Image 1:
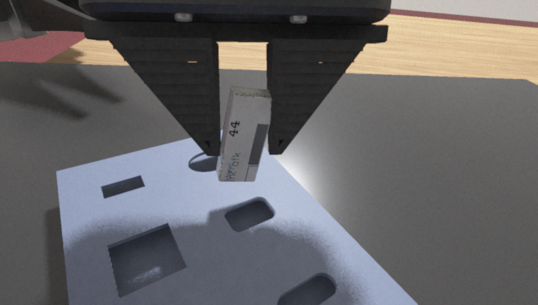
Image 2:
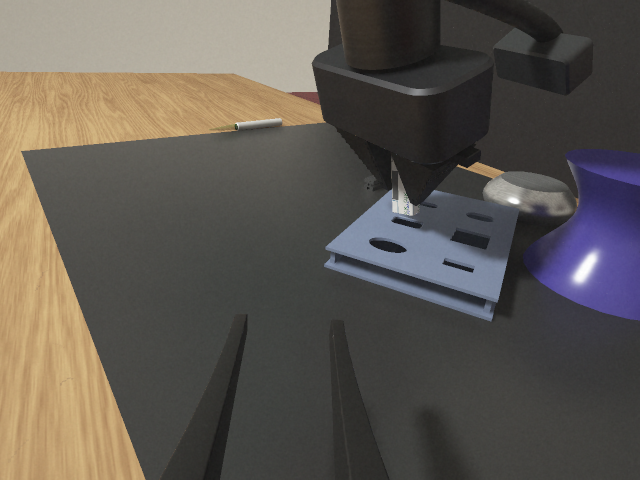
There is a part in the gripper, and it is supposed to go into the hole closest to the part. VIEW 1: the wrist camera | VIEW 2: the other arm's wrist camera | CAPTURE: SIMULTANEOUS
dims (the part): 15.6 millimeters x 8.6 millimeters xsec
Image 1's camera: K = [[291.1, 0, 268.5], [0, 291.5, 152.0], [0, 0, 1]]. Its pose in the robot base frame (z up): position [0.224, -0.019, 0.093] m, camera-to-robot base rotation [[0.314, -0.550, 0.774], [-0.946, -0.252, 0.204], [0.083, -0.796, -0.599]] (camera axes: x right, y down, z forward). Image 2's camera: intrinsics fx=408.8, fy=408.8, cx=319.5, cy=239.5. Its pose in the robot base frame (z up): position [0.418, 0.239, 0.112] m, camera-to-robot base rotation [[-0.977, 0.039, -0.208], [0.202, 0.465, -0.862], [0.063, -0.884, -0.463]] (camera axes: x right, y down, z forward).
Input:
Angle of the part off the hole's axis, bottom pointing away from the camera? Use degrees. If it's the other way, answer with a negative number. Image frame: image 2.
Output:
-2

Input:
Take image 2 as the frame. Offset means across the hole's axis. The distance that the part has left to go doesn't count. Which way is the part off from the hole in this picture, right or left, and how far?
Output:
Left, 2.2 mm

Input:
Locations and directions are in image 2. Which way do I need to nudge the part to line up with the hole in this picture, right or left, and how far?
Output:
Right, 2.2 mm

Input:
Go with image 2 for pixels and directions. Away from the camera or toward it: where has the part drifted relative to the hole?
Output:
Toward it

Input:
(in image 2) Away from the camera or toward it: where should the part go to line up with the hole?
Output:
Away from it

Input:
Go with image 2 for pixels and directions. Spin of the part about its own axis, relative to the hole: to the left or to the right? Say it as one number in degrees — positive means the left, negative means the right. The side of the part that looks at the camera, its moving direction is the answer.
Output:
16

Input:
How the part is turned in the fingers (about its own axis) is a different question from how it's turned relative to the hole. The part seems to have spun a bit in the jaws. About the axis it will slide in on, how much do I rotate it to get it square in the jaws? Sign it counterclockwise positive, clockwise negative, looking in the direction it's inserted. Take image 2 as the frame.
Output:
-13°

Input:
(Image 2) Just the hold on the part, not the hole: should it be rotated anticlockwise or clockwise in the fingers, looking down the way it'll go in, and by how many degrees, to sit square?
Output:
Clockwise, 13°
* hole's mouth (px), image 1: (249, 213)
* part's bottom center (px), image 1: (235, 175)
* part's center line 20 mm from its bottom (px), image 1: (244, 134)
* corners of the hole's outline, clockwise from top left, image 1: (221, 211), (261, 195), (277, 215), (235, 233)
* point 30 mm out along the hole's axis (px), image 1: (253, 156)
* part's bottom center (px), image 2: (405, 212)
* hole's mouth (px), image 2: (407, 221)
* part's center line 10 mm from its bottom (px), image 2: (405, 197)
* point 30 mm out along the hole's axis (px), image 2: (415, 179)
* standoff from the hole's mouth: 11.8 mm
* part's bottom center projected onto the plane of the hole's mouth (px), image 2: (403, 228)
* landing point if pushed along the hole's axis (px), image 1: (235, 195)

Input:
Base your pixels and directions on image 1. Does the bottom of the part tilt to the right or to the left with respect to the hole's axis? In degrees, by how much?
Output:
9° left

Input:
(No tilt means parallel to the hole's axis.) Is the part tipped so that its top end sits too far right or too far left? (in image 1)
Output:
right
